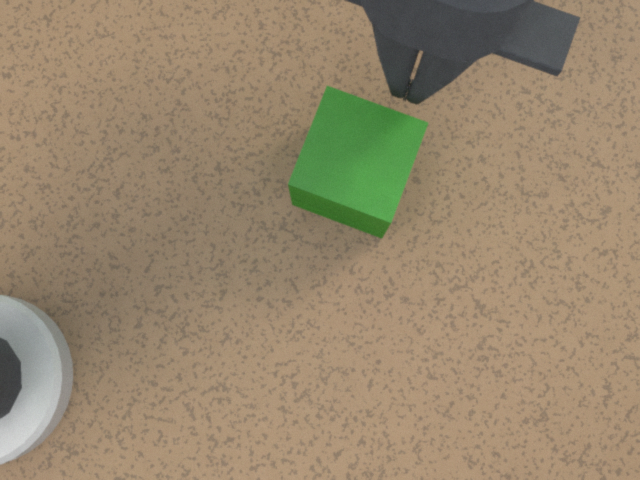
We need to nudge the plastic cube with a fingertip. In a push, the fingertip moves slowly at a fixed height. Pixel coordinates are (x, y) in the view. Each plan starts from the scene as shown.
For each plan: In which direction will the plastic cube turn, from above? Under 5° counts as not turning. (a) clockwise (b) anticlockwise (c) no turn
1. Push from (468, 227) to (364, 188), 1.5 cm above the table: a
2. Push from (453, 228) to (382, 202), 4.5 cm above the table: a
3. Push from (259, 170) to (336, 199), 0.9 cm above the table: b
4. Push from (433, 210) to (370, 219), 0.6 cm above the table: a
